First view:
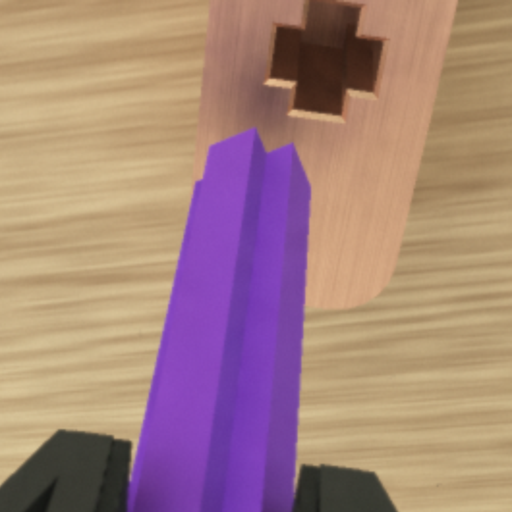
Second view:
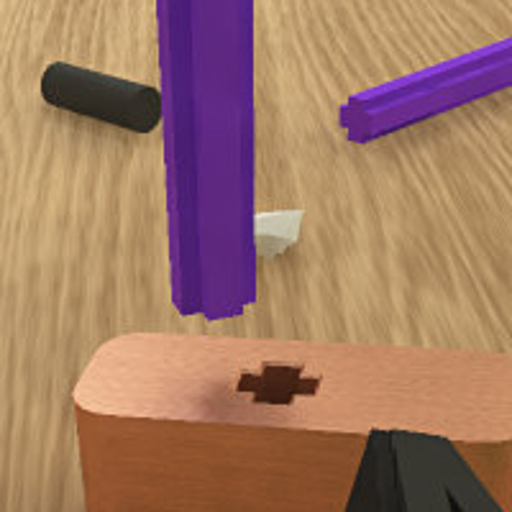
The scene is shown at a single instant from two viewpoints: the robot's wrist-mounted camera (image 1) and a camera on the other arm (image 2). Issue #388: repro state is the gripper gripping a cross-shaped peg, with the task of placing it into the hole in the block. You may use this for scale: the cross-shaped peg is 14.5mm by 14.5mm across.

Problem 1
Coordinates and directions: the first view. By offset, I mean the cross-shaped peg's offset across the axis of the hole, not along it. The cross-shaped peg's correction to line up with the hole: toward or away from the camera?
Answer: Toward
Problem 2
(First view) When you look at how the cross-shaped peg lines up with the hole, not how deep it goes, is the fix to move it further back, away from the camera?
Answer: No
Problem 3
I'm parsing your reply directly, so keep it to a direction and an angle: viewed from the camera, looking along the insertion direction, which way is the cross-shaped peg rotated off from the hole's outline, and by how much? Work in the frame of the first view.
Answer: counterclockwise 30°
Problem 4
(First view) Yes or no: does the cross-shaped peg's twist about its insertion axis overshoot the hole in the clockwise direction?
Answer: No
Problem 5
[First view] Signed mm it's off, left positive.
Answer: 8 mm
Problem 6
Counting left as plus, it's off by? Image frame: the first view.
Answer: 8 mm
